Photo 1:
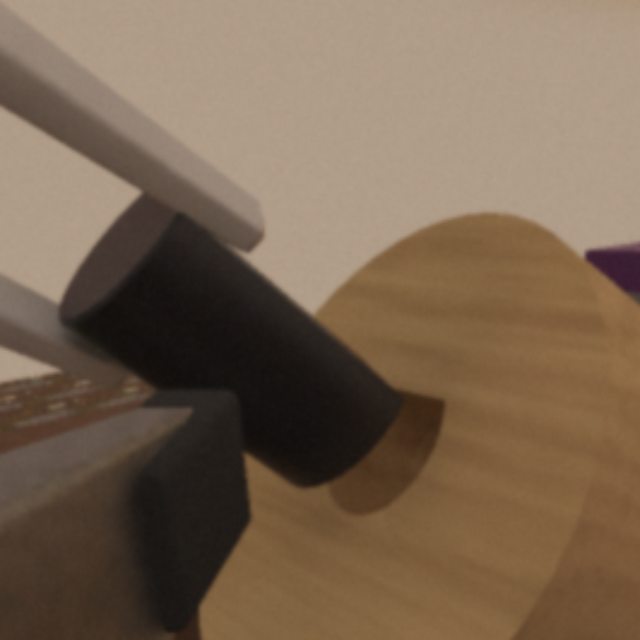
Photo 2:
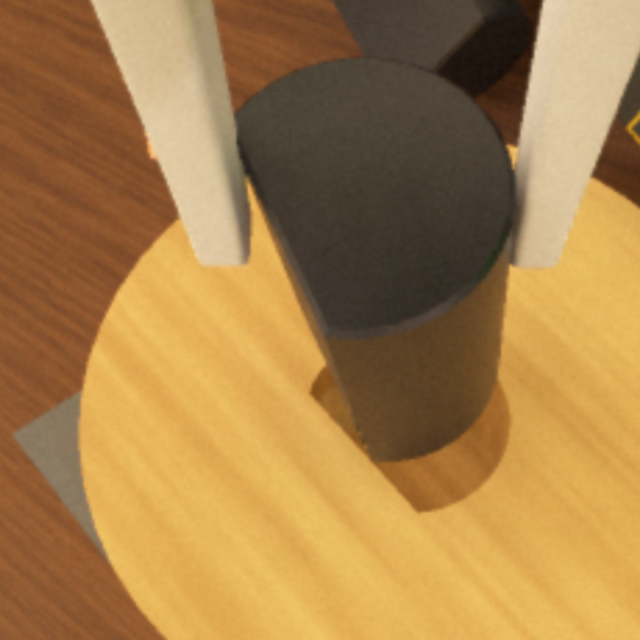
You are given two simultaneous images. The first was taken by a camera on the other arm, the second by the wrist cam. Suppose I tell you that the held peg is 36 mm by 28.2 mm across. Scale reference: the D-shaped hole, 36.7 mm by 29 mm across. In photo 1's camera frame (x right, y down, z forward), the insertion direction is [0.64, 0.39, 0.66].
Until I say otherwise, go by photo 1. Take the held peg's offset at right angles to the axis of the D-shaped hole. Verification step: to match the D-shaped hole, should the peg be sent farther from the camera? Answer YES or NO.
YES

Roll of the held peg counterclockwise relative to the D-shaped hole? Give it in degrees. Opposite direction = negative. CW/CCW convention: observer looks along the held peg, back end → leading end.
-16

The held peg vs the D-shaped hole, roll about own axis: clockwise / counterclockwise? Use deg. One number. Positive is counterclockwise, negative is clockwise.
-16

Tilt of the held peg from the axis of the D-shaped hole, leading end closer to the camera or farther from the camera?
closer

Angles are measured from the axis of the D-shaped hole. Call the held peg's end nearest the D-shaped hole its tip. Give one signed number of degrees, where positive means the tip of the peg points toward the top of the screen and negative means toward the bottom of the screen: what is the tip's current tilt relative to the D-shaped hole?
-9

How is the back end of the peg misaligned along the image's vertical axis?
Tilted up
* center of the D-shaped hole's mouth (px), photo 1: (383, 434)
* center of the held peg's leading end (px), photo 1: (348, 414)
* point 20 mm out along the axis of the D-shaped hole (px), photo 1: (310, 396)
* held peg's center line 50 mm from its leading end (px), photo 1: (143, 252)
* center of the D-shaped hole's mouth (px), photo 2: (408, 416)
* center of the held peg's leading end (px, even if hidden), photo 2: (391, 358)
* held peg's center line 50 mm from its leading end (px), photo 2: (359, 204)
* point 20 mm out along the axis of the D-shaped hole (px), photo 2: (411, 360)
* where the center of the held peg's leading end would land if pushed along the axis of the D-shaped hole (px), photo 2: (390, 396)
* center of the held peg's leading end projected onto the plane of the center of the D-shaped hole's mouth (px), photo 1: (396, 440)
